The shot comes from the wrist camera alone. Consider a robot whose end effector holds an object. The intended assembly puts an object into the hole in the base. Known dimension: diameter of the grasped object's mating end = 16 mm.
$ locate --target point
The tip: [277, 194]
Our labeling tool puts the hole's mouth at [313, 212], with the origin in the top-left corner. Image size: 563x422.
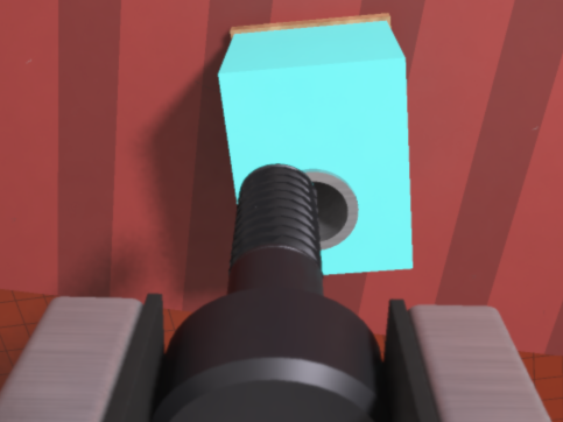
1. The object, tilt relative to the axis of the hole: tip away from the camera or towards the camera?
towards
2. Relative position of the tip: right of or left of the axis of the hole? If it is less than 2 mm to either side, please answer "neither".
left
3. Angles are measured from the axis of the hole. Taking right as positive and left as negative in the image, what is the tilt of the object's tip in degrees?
-2°
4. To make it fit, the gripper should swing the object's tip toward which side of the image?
Right
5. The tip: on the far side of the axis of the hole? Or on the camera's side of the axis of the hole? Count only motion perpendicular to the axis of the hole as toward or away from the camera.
camera's side
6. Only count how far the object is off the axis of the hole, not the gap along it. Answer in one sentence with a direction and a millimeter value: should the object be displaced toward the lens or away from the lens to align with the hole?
It should be displaced 20 mm away from the lens.
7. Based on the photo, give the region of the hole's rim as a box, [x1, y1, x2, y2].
[277, 181, 348, 242]
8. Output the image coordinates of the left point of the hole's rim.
[277, 211]
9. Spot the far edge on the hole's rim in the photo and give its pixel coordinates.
[312, 242]
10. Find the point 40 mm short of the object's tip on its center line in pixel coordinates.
[273, 358]
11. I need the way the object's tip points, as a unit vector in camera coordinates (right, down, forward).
[-0.02, -0.44, 0.90]
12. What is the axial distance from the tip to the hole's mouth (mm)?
26 mm
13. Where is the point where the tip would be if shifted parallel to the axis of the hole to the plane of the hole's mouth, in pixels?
[281, 140]
